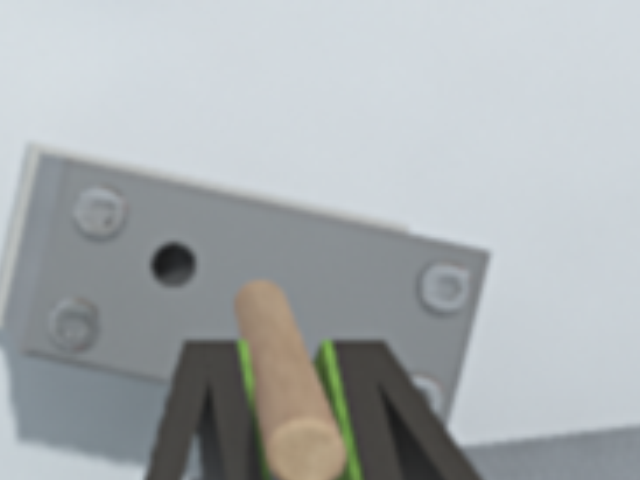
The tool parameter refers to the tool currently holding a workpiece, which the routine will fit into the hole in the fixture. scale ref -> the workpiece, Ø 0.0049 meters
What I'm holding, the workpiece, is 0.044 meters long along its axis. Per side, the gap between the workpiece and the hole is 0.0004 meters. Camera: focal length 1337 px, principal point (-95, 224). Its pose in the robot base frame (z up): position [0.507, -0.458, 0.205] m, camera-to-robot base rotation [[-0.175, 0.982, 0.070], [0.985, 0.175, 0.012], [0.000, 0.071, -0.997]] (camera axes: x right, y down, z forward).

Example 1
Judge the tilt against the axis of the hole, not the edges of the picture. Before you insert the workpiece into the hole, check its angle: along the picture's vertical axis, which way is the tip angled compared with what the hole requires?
Up
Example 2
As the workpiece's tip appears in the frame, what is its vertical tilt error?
Tip tilted up
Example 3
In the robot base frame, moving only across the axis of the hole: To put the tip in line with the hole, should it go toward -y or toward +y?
-y
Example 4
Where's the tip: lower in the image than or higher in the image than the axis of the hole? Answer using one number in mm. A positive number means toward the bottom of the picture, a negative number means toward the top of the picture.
0.0
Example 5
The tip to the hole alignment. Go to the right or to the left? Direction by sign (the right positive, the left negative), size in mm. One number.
-0.9
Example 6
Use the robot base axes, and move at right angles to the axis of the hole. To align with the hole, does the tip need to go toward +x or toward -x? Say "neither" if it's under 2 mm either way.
neither
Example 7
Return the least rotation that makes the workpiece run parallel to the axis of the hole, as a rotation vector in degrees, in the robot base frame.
[-10, -7, 0]
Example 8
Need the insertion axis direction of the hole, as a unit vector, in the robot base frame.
[0.00, 0.00, -1.00]
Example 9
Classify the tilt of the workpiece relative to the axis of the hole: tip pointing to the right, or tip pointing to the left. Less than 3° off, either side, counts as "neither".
Right
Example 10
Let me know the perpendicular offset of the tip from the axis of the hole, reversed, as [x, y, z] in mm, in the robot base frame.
[0.1, -0.9, 0.0]
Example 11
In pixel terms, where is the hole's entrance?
(173, 265)
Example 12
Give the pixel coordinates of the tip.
(260, 304)
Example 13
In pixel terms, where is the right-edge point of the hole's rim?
(196, 265)
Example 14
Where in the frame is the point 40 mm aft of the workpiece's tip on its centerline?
(301, 439)
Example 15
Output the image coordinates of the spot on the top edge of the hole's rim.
(174, 242)
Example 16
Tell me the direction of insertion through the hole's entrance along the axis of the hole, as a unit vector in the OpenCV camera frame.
[0.00, -0.07, 1.00]
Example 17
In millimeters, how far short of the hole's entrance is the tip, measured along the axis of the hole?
Can't tell exactly from nearly end-on: roughly 26 to 43 mm. A look from the side would help.
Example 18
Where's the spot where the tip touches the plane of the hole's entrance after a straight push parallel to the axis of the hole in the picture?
(180, 265)
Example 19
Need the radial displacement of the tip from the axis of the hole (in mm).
0.9 mm
